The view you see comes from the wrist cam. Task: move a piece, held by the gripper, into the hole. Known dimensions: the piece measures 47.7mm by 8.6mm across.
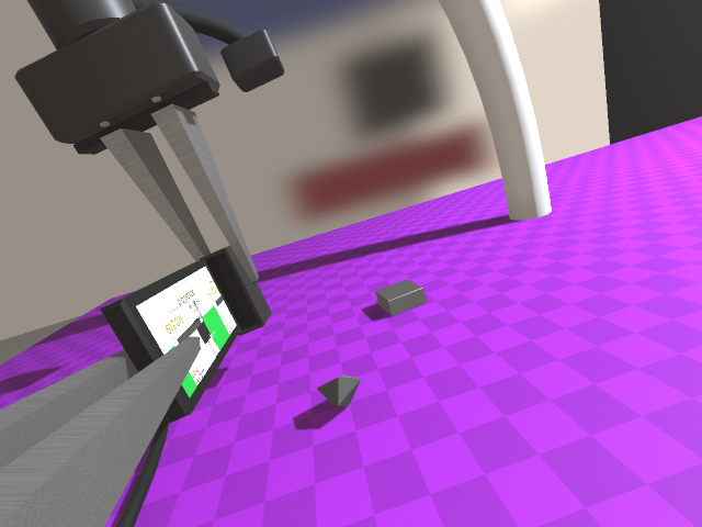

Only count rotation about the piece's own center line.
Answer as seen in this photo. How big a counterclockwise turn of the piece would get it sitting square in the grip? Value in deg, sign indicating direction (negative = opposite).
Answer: -23

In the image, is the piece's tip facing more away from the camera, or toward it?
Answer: Away

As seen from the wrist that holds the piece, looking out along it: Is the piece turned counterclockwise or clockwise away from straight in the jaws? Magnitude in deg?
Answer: 23 deg counterclockwise
